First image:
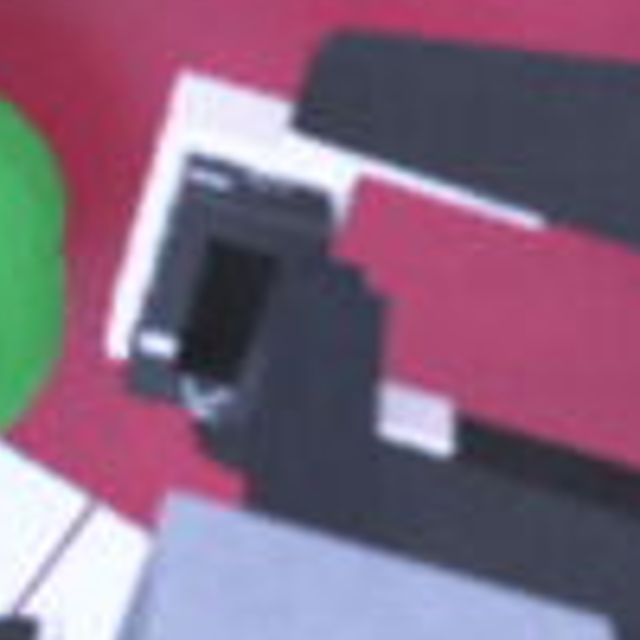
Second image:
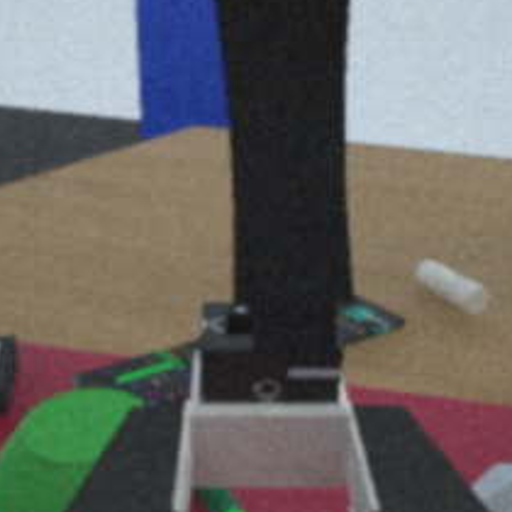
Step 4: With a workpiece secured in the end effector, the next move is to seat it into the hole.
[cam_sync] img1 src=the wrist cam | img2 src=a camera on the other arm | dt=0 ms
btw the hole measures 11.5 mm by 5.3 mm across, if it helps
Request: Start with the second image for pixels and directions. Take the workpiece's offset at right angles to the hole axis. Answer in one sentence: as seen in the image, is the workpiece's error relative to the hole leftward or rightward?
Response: Its error is rightward.
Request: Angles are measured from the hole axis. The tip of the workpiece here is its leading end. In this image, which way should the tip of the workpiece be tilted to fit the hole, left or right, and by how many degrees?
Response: Left, 4 degrees
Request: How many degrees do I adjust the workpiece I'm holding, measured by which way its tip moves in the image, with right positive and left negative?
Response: -4°
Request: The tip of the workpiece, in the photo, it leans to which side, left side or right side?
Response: right
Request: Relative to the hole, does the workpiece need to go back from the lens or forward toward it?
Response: Back from the lens, 6 mm.
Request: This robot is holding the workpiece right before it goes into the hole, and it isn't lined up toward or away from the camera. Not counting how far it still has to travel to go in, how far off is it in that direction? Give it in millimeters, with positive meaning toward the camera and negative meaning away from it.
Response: +6 mm
